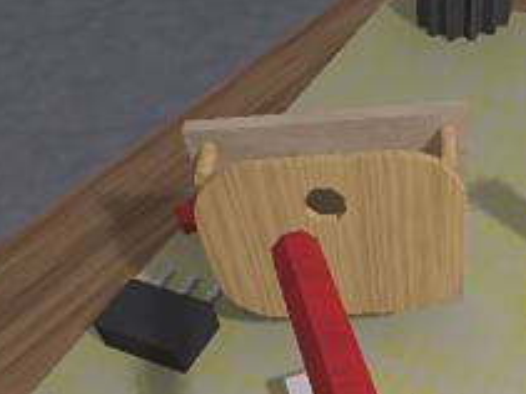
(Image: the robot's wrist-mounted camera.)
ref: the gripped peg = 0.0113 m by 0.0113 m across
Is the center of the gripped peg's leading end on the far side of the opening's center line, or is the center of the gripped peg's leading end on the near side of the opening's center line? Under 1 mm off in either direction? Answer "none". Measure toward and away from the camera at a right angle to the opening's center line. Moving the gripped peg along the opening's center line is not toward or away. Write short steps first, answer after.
Tip at [295, 250], opening at [324, 205]
Gap along the axis ≈ 42.2 mm
Pushed straight in, it lands at [306, 140]
Its miss has a component of 62.1 px to the near side
Scale that way ≈ 2.96 px/mm
Offset = 62.1 / 2.96 = 21.0 mm
=> Near side

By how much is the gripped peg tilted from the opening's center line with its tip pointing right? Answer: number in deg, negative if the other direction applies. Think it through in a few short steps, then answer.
Tip at [295, 250]
30 mm back along its center line: [323, 334]
If it were straight, that would be at [285, 349]
The difference has a component of 36.9 px right
At about 4.77 px/mm, that's 36.9 / 4.77 = 7.7 mm
Its rear end leans asin(7.7 / 30) = 15° that way, so its tip points left
=> -15

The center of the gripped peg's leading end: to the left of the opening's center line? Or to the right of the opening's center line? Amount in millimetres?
6.7 mm left

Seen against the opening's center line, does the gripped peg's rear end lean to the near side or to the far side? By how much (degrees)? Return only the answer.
9° to the near side
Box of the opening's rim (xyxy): [303, 188, 346, 222]
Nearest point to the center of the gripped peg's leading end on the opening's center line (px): [317, 313]
